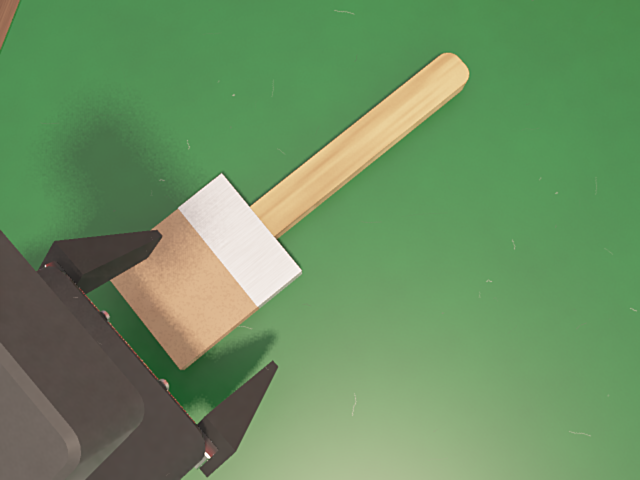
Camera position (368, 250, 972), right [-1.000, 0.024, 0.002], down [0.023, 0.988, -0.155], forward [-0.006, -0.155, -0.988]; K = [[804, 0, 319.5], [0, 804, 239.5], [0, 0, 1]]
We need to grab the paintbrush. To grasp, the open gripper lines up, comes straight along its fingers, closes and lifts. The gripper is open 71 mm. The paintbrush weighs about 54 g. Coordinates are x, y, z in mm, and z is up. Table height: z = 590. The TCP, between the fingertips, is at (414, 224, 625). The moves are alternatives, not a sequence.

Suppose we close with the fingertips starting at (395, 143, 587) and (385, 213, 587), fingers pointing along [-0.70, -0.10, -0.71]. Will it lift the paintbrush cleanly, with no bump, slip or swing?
No

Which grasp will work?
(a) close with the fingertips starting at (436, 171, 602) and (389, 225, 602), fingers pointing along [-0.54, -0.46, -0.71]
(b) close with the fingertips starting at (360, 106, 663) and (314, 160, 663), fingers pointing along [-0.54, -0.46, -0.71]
(a)

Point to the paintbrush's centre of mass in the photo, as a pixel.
(263, 223)
